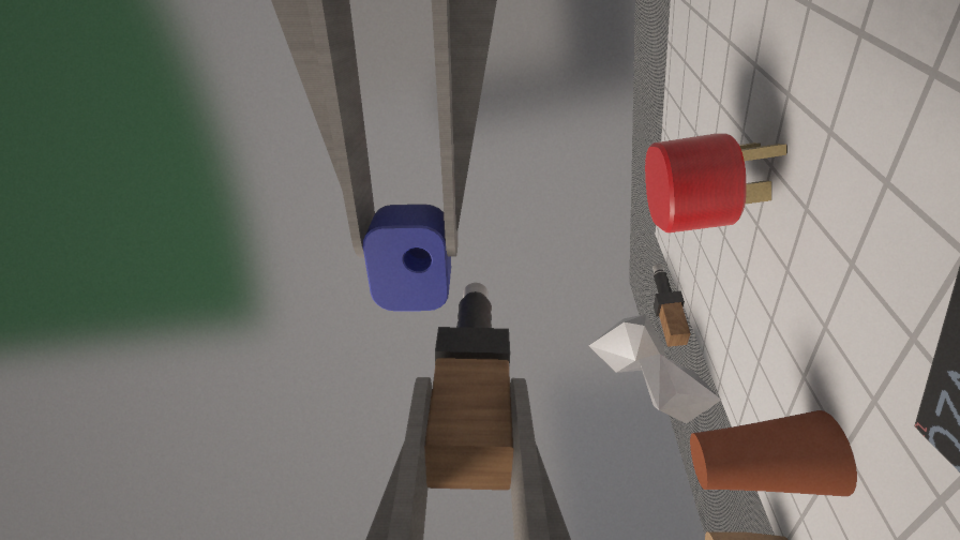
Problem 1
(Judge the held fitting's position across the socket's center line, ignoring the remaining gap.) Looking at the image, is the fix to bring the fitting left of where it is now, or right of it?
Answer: The fix is to bring it left.

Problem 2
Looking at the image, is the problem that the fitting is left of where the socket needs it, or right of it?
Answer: It's right of it.

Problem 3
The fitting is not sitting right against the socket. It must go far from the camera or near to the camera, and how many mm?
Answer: Near to the camera, by 8.6 mm.
